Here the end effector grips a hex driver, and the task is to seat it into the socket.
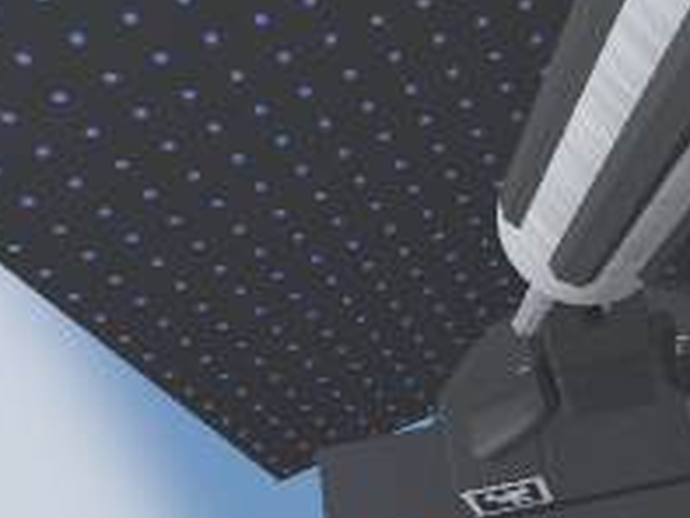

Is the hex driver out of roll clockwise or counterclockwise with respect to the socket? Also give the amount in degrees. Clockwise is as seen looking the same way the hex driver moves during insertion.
Can't tell exactly from this view: probably between 33 deg clockwise and 2 deg counterclockwise. A closer look or another angle would help.
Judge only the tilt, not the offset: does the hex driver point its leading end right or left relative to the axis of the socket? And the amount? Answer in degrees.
left, 18 deg
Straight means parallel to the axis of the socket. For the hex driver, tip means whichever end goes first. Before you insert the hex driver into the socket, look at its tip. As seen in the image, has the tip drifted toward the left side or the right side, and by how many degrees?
The left side, 18 degrees
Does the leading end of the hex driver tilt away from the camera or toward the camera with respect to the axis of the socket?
away
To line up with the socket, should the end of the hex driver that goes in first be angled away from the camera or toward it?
toward
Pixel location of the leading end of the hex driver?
(523, 324)
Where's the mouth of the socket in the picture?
(594, 312)
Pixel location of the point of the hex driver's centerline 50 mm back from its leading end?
(617, 165)
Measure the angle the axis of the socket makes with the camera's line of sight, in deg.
27 deg
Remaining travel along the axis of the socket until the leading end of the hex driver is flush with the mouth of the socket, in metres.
0.0007 m
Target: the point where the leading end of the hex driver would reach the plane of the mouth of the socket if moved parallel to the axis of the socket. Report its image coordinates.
(524, 326)
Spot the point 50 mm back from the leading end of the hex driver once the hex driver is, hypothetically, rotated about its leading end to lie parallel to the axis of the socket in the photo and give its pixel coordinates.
(446, 113)
